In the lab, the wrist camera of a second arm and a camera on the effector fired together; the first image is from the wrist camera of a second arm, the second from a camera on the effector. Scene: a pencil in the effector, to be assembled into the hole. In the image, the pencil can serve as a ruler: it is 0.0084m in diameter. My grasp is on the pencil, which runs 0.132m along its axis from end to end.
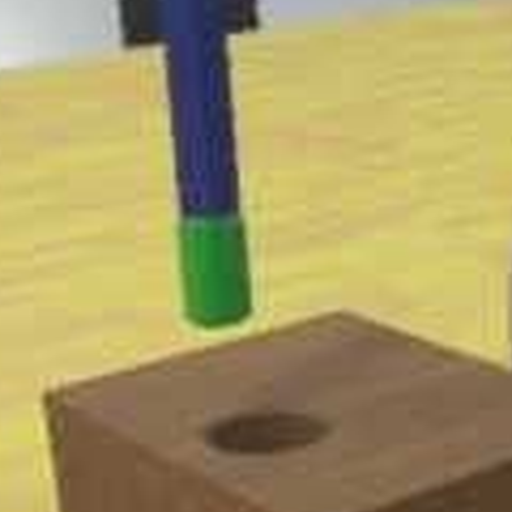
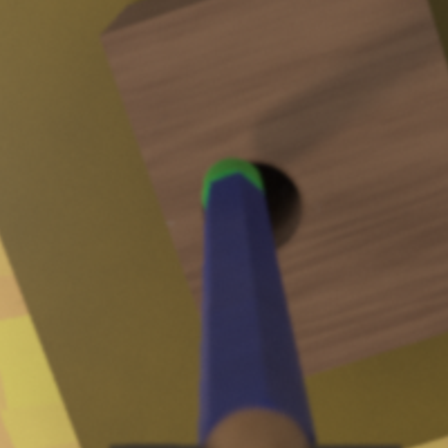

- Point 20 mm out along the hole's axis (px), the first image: (253, 269)
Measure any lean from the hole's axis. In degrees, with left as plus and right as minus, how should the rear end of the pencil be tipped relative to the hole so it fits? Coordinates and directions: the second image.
+1.8°
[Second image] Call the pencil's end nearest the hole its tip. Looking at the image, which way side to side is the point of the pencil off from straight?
Left
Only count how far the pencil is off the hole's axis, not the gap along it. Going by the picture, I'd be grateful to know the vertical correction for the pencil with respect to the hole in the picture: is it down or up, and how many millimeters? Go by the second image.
Down, 6.7 mm
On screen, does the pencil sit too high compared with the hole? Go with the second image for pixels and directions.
Yes
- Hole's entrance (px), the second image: (254, 209)
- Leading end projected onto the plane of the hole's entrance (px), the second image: (233, 167)
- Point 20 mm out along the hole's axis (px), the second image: (254, 244)
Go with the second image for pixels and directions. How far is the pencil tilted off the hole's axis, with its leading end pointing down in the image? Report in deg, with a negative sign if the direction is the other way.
3.8
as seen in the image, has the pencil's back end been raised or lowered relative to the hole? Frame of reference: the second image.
it's been raised.
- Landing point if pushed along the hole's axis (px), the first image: (229, 415)
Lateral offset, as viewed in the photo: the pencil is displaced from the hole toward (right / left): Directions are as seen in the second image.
Left
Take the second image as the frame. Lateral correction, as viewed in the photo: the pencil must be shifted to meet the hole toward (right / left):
Right
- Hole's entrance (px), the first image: (268, 428)
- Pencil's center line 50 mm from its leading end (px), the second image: (238, 258)
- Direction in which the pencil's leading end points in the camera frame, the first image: [0.04, 0.94, 0.34]
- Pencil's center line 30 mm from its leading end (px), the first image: (197, 67)
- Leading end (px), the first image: (219, 321)
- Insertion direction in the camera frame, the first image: [0.05, 0.91, 0.41]
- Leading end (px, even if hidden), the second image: (232, 185)
